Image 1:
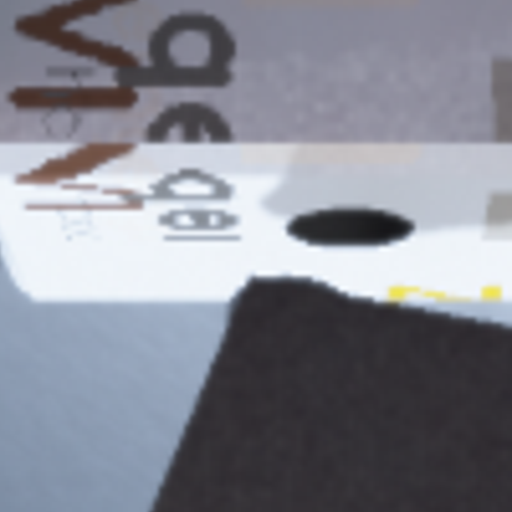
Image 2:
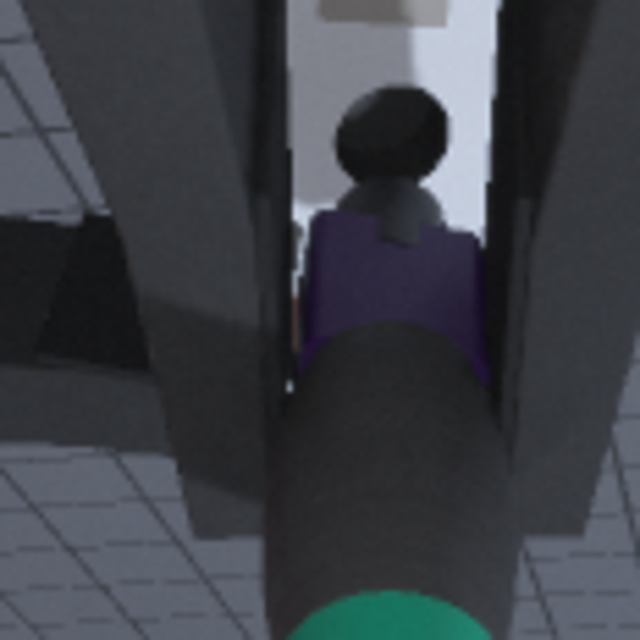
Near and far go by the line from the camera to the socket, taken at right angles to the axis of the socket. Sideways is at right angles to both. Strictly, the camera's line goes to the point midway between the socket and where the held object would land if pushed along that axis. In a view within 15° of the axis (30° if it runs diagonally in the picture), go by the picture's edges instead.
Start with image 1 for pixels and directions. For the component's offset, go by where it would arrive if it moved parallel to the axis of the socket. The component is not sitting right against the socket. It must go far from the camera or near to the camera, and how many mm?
Far from the camera, by 0.8 mm.
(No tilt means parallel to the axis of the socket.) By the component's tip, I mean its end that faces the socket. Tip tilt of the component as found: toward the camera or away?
As found, the tip is tilted 13° away from the camera.
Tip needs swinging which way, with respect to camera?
Toward the camera.
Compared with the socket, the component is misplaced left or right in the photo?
Left
